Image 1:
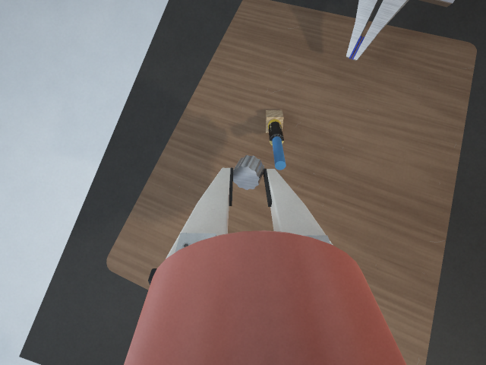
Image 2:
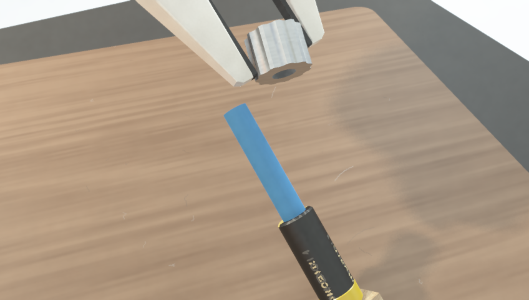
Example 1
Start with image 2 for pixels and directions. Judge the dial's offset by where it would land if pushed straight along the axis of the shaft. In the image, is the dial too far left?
No
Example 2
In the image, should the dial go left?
Yes
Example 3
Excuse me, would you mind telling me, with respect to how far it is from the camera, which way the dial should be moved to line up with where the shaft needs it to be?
Nearer the camera
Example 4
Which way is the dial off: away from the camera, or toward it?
away
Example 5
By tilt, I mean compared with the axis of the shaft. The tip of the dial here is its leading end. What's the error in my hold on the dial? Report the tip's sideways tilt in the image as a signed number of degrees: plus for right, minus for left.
-13.8°
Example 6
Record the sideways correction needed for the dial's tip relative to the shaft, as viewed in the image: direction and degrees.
Right, 13.8°
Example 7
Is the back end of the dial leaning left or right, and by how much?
Right, 13.8°
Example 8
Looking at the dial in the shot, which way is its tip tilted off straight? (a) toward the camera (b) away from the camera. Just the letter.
a
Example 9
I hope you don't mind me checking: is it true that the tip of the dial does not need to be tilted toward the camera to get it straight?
Yes
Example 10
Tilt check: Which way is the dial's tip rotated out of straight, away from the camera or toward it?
The tip is rotated 5.6° toward the camera.
